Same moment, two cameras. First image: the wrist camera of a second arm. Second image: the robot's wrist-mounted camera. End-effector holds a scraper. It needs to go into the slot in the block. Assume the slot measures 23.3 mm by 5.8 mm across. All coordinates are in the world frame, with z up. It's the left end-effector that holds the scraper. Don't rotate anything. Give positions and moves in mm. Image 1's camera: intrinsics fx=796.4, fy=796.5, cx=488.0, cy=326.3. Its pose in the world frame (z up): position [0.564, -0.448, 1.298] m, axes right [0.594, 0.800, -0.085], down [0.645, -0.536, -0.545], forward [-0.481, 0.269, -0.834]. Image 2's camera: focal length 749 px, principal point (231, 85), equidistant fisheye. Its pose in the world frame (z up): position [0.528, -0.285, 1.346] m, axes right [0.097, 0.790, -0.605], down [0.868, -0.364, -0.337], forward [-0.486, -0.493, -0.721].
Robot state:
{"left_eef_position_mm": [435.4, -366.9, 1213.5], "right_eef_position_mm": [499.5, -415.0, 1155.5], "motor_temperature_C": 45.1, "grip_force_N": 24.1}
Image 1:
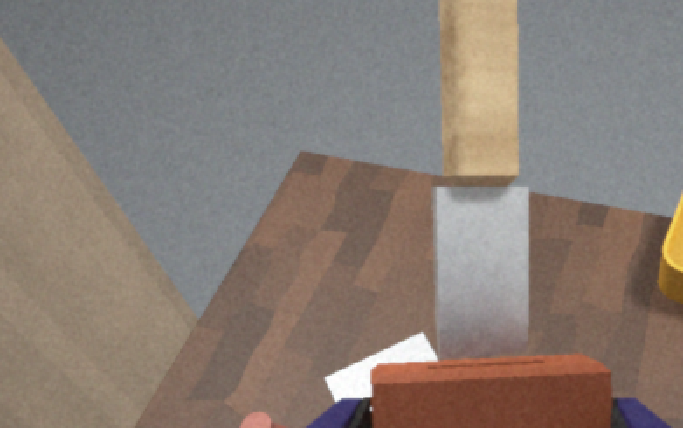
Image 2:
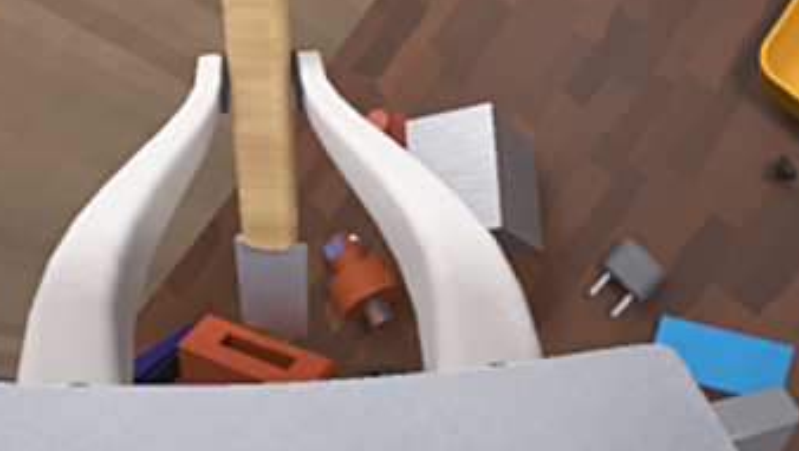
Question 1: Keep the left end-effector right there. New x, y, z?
[435.4, -366.9, 1213.5]
